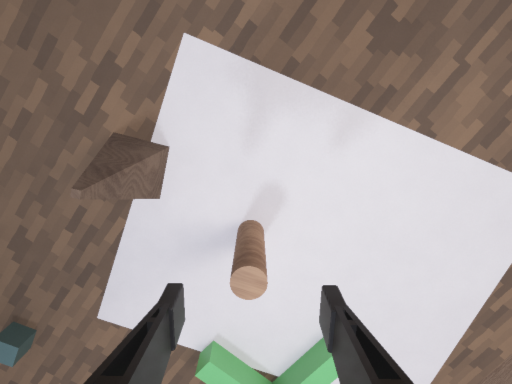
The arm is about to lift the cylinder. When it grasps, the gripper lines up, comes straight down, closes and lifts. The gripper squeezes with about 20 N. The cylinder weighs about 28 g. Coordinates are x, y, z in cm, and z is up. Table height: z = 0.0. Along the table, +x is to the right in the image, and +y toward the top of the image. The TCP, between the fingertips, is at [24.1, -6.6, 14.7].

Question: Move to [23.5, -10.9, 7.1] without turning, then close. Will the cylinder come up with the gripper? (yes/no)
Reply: no

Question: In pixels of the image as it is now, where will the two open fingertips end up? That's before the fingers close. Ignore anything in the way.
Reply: [203, 290] and [287, 291]

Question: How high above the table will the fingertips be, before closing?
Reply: 7.1 cm

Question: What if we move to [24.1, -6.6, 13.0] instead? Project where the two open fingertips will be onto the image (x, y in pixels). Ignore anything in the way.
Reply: [192, 282] and [313, 284]

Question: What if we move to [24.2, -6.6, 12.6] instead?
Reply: [195, 278] and [313, 279]

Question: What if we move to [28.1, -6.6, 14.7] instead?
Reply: [271, 302] and [406, 303]

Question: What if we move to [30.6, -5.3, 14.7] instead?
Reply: [325, 275] and [463, 277]

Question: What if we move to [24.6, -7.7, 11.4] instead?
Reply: [207, 282] and [315, 284]

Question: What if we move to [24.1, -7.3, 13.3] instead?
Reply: [191, 296] and [313, 298]

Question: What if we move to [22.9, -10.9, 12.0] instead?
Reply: [178, 337] and [285, 338]
